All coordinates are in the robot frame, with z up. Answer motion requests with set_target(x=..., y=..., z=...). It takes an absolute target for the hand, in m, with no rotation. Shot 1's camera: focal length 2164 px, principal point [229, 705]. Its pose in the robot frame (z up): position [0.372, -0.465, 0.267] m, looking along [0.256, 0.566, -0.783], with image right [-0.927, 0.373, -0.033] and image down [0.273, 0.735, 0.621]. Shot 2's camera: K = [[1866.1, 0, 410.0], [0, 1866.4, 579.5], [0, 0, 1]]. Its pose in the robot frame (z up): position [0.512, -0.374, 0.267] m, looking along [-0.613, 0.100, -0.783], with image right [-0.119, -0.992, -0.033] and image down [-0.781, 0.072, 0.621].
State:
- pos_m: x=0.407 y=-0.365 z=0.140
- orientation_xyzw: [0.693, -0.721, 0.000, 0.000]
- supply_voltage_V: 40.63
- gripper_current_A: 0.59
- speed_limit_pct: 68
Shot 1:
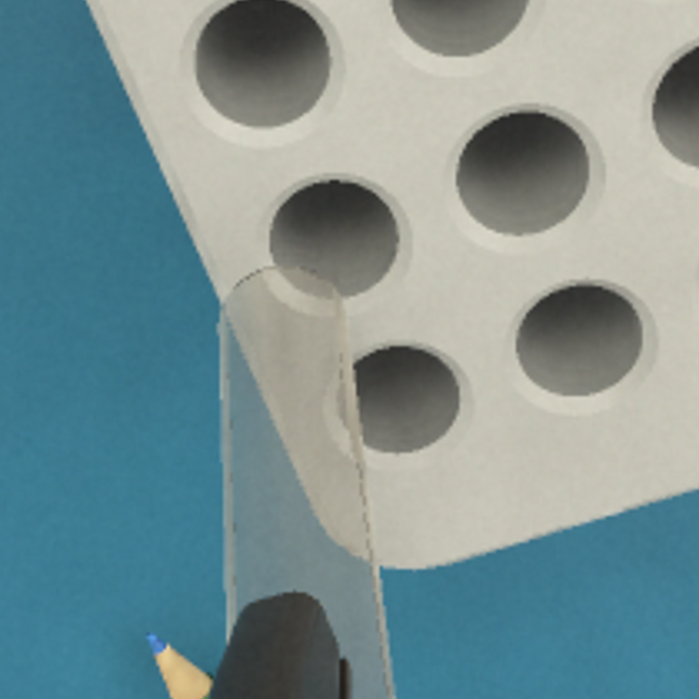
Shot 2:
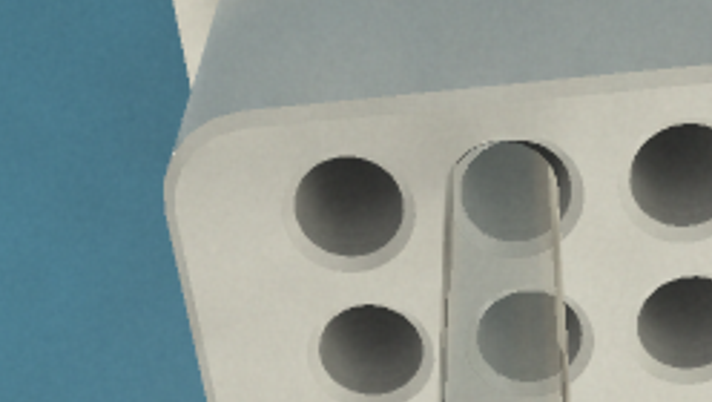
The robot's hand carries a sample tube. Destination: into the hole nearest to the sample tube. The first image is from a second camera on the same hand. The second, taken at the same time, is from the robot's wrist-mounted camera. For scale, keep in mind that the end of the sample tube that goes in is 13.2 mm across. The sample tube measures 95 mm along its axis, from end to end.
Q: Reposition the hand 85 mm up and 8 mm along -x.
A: set_target(x=0.399, y=-0.365, z=0.225)

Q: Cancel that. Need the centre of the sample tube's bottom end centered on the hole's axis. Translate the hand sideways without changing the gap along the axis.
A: set_target(x=0.401, y=-0.366, z=0.140)
